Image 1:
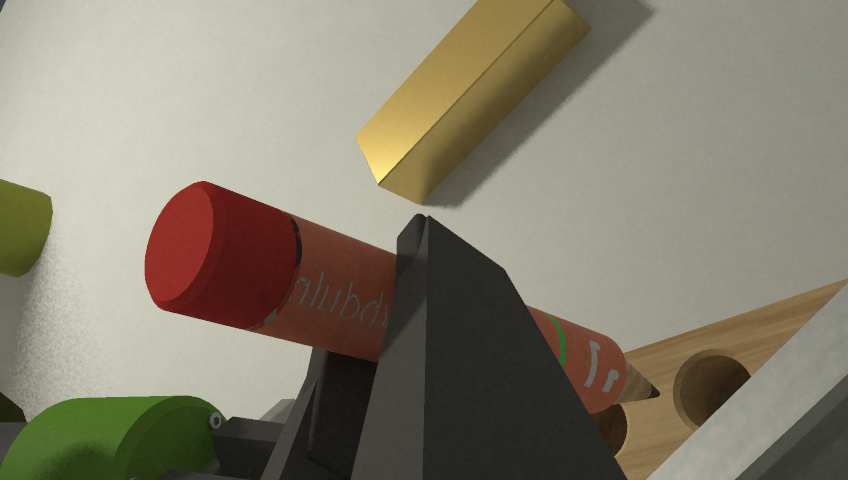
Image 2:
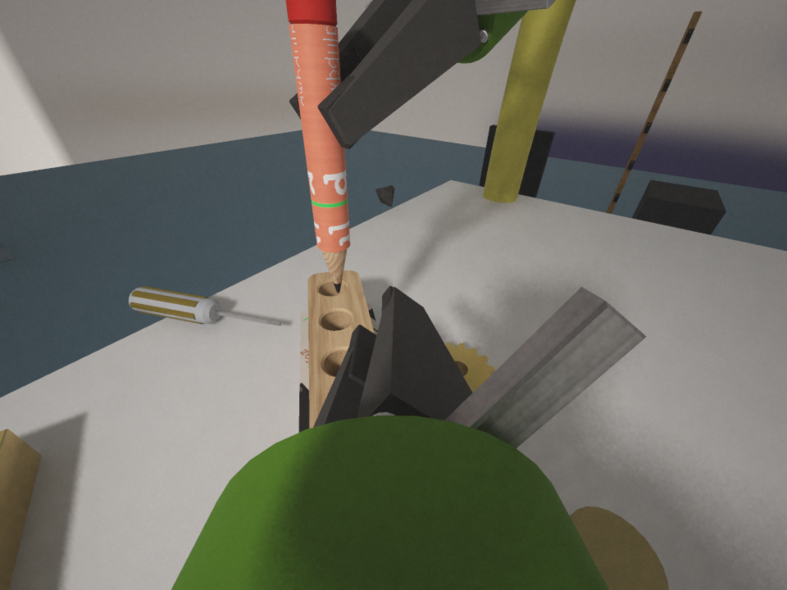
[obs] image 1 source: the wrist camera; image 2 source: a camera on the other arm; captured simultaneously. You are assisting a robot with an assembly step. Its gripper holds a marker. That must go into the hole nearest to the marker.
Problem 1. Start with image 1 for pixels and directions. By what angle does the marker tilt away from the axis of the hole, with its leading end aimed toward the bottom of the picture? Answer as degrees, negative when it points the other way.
0
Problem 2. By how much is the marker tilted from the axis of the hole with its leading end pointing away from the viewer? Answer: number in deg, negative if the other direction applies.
0
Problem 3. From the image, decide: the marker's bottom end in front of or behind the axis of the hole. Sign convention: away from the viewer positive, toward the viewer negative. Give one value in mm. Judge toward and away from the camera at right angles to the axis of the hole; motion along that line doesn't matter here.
2.4
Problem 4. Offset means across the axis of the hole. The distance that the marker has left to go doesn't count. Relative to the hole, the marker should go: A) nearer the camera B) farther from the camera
A
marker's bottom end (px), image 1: [656, 393]
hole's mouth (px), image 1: [714, 392]
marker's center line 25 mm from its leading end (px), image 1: [599, 375]
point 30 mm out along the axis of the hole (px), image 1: [656, 371]
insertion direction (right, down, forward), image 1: [0.66, 0.28, 0.70]
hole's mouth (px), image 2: [336, 318]
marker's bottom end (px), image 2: [338, 292]
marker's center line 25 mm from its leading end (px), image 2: [334, 251]
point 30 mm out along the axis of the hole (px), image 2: [331, 276]
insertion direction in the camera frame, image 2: [-0.02, 0.81, 0.59]
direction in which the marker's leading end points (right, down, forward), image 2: [-0.03, 0.81, 0.59]
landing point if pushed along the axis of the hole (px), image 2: [341, 323]
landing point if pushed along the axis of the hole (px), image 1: [699, 407]
